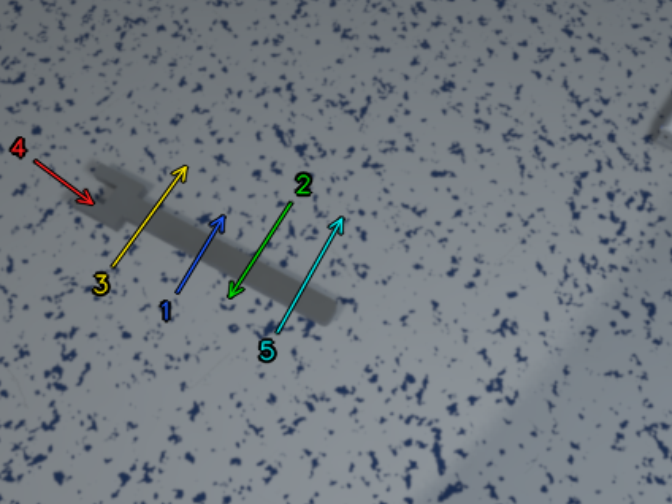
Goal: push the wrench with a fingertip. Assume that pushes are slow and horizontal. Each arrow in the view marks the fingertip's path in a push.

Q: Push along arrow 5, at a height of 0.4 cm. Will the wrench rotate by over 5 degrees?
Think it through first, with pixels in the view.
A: The push goes from (277, 332) to (341, 219).
In the view, it goes mostly up.
The center of mass is at (193, 241).
The push's line passes right of the center of mass.
Pushing up, right of the center of mass, turns it counterclockwise.
Answer: Yes
